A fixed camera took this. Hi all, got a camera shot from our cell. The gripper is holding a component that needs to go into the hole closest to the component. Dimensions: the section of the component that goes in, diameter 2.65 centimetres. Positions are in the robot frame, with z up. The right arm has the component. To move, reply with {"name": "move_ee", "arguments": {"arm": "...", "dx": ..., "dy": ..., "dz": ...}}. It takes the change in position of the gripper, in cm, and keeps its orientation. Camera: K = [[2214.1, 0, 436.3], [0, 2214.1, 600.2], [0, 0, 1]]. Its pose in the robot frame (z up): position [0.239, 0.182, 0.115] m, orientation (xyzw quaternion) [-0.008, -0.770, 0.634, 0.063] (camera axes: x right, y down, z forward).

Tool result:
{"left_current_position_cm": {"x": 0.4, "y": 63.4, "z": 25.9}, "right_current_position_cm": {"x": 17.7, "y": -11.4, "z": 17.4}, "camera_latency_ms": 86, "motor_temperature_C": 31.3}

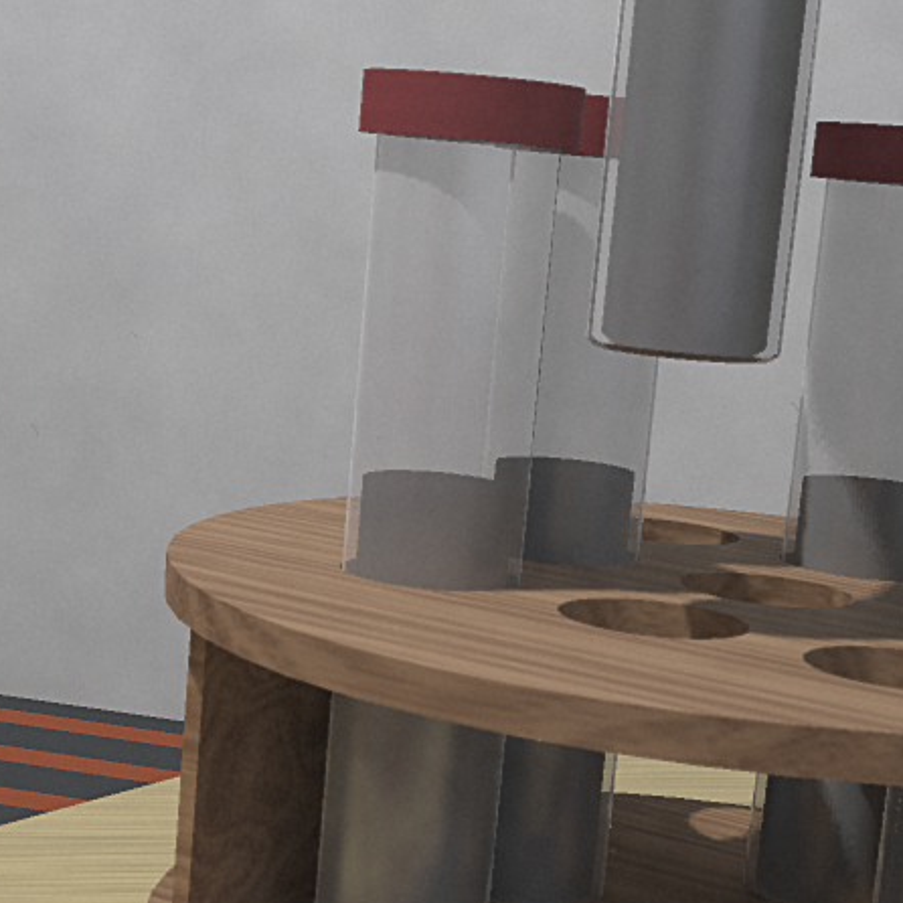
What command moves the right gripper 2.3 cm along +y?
{"name": "move_ee", "arguments": {"arm": "right", "dx": 0.0, "dy": 2.3, "dz": 0.0}}
